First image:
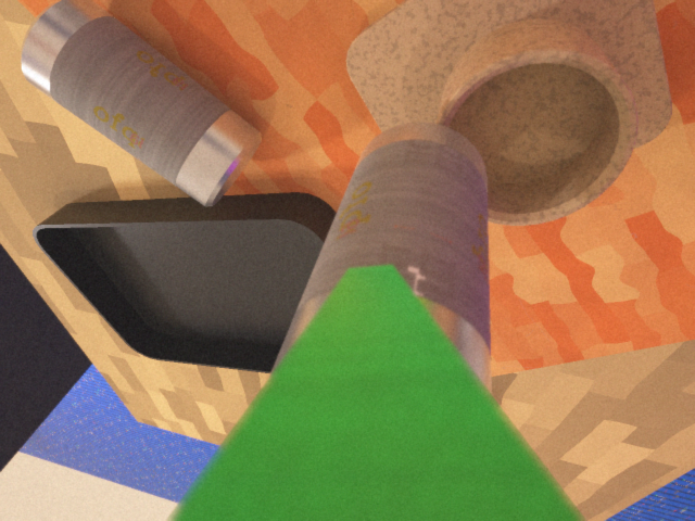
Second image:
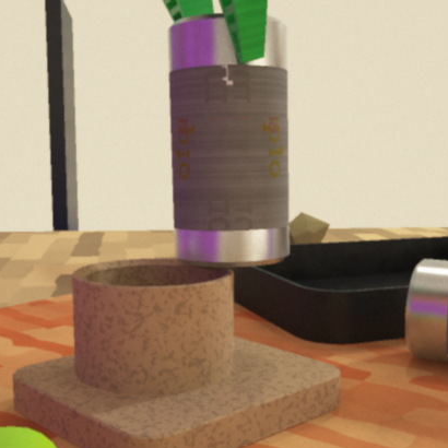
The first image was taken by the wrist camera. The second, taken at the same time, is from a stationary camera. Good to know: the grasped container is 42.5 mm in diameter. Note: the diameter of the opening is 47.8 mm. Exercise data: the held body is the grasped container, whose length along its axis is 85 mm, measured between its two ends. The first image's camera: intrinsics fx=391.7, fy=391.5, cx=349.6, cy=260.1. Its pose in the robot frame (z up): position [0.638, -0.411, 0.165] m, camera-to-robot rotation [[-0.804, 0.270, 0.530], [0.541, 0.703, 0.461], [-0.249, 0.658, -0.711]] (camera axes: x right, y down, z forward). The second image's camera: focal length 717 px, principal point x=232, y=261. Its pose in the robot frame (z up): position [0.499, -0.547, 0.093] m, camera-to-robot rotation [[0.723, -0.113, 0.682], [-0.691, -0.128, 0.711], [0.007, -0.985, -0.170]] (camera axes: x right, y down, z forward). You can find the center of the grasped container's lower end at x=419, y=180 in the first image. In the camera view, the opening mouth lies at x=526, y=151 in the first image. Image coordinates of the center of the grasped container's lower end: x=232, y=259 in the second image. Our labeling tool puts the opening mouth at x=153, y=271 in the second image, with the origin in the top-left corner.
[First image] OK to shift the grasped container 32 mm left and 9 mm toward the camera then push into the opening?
No. That move goes the wrong way. Tilt the grasped container's back end 3° toward the camera, pivoting on its leading end. Move the grasped container 32 mm right and 9 mm toward the camera. Then guide it straight in.
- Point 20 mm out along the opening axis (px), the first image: x=531, y=186
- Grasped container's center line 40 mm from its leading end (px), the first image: x=403, y=264
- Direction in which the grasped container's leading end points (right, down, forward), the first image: [0.23, -0.69, 0.69]
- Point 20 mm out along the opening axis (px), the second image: x=153, y=213
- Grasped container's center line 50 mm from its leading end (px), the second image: x=229, y=123
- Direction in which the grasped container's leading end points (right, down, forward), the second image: [0.02, 0.99, 0.13]
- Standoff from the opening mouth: 1 mm
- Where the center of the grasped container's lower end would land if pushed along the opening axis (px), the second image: x=232, y=262
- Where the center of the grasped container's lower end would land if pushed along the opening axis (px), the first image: x=419, y=178

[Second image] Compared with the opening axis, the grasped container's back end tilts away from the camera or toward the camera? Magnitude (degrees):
Away, 2°
